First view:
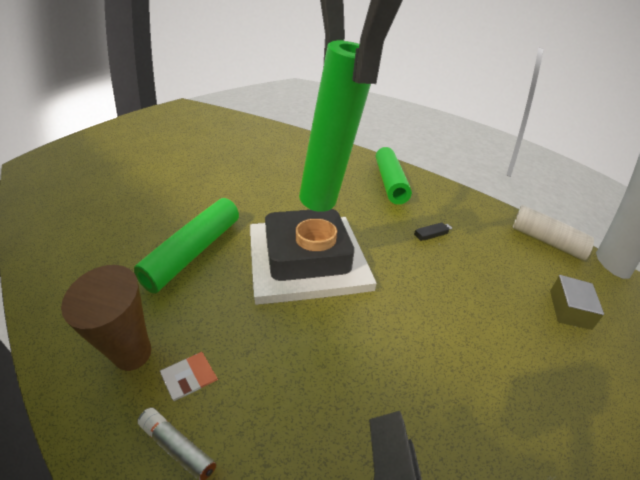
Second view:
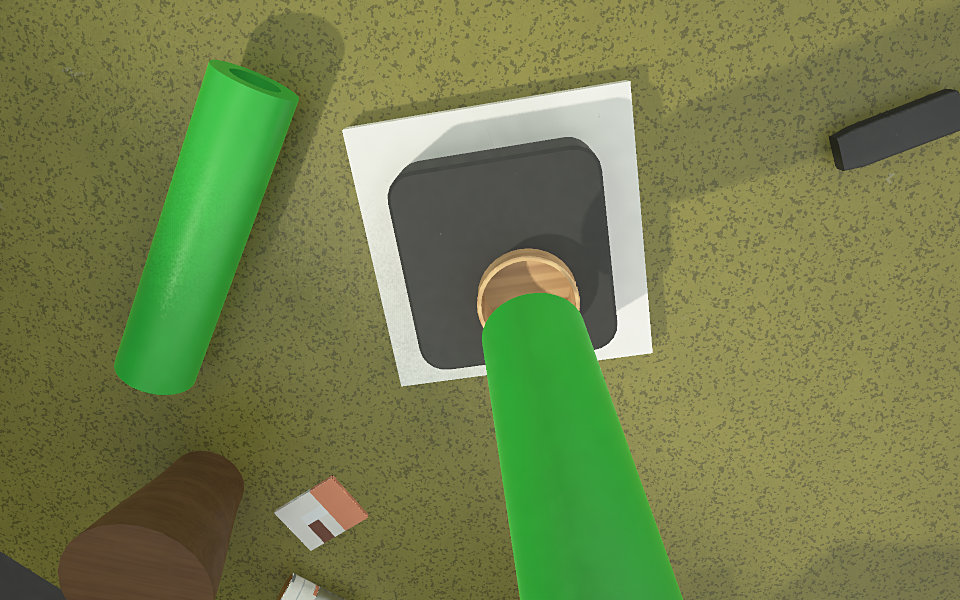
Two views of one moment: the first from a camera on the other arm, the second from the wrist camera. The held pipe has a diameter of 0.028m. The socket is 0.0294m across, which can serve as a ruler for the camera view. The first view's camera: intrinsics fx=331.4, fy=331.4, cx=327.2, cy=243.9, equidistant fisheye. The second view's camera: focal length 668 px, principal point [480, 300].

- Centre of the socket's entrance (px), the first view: [316, 229]
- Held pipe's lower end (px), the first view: [318, 197]
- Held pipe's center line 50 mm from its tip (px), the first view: [331, 142]
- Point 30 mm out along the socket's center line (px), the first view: [317, 195]
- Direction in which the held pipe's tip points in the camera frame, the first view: [-0.18, 0.61, 0.77]
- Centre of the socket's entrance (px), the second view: [528, 305]
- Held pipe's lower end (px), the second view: [533, 335]
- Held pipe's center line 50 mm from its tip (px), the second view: [570, 483]
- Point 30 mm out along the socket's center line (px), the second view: [532, 346]
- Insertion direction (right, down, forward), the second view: [0.03, -0.36, 0.93]
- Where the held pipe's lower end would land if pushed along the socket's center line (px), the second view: [529, 299]
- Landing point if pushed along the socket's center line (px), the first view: [316, 228]
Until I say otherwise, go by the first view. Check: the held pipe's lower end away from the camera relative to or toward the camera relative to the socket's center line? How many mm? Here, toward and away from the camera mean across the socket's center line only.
Away, 2.1 mm
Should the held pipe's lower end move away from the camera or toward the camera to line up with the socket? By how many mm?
Toward, 2.1 mm
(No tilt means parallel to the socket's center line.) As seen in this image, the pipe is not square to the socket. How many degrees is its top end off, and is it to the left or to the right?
7.6 degrees, to the right
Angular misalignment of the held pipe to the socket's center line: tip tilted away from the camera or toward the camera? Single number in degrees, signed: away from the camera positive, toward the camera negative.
+14.5
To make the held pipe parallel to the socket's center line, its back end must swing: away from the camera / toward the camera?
Away
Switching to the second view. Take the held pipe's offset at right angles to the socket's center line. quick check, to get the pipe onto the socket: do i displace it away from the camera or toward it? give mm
away from the camera, 2.1 mm
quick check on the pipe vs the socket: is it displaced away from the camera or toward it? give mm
toward the camera, 2.1 mm
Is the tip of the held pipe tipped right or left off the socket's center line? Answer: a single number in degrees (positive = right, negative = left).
-5.1
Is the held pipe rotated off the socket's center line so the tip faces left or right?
Left
